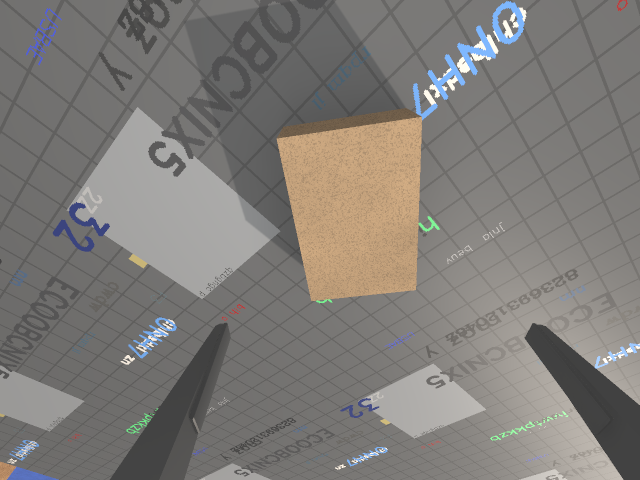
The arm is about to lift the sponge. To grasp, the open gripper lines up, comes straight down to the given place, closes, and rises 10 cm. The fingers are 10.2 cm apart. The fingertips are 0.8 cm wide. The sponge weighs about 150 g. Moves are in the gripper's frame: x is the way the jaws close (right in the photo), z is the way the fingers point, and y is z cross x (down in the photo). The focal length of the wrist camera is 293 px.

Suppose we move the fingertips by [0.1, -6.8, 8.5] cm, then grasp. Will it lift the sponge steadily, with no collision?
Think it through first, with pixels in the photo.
Open fingertips: [255, 86] and [473, 86]
Their height above the table: 1.4 cm
Way in: clear.
Between the pads: nothing. They close 0.7 cm to the side of it.
Answer: No

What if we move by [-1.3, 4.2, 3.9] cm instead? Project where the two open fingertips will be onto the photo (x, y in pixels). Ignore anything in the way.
[236, 326] and [428, 326]
